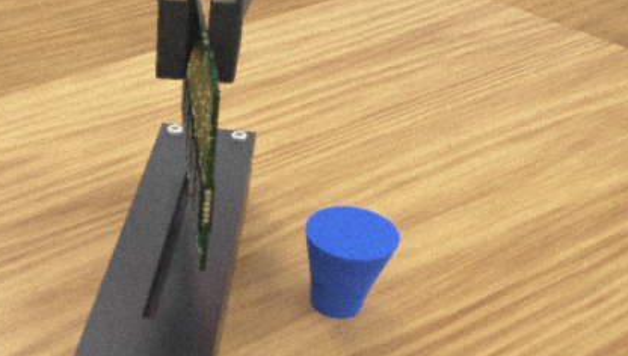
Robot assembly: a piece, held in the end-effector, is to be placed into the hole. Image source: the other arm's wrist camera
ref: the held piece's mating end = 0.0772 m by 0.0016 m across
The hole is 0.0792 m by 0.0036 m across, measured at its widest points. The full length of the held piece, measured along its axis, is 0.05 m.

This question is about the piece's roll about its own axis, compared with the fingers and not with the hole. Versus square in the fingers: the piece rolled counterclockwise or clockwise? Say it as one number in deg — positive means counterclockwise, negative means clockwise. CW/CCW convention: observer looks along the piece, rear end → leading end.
11
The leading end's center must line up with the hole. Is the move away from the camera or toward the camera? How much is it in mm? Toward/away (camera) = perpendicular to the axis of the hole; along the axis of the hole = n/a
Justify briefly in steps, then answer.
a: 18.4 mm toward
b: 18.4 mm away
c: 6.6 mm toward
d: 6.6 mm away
Leading end at (191, 187), hole at (174, 230)
Gap along the axis ≈ 11.0 mm
Pushed straight in, it lands at (189, 218)
Its miss has a component of 13.0 px away from the camera
Scale that way ≈ 1.97 px/mm
Offset = 13.0 / 1.97 = 6.6 mm
Final answer: c
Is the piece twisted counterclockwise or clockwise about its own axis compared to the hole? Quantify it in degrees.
counterclockwise, 13°
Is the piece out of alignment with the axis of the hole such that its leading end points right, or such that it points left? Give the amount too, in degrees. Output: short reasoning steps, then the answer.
Leading end at (191, 187)
50 mm back along its center line: (202, 21)
If it were straight, that would be at (203, 21)
The difference has a component of 1.1 px left
At about 4.0 px/mm, that's 1.1 / 4.0 = 0.3 mm
Its rear end leans asin(0.3 / 50) = 0° that way
Final answer: 0°
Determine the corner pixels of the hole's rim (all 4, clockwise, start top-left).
(189, 160), (200, 161), (154, 319), (141, 317)
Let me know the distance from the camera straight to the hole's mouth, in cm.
23.8 cm
